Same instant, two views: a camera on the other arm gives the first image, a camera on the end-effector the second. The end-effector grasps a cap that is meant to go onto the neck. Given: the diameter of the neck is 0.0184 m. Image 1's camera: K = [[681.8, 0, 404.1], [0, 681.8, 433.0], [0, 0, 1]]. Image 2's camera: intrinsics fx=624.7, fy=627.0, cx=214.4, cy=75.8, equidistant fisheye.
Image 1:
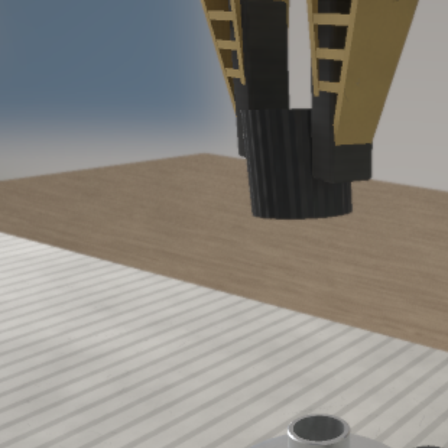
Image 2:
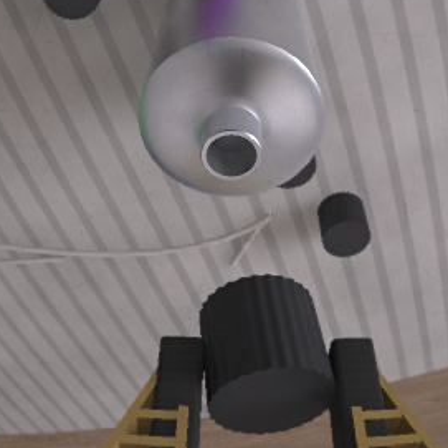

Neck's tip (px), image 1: (319,428)
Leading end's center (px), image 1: (302,213)
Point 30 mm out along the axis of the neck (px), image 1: (317,331)
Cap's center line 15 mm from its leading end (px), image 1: (297,149)
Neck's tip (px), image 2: (231,156)
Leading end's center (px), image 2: (256,313)
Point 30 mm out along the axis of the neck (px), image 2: (230,223)
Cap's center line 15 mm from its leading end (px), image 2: (266,368)
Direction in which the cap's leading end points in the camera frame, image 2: [-0.09, -0.47, 0.88]
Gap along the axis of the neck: 60.1 mm
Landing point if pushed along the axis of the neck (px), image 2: (251,156)
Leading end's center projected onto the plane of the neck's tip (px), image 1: (307,420)
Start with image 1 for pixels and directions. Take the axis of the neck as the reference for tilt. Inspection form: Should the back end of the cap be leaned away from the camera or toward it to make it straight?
The back end should be leaned 6° toward the camera.
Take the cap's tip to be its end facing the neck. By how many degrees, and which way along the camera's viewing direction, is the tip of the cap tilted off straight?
6° toward the camera
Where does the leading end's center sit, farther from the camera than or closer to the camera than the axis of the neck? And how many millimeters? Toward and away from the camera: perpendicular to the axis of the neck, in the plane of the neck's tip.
4.9 mm farther
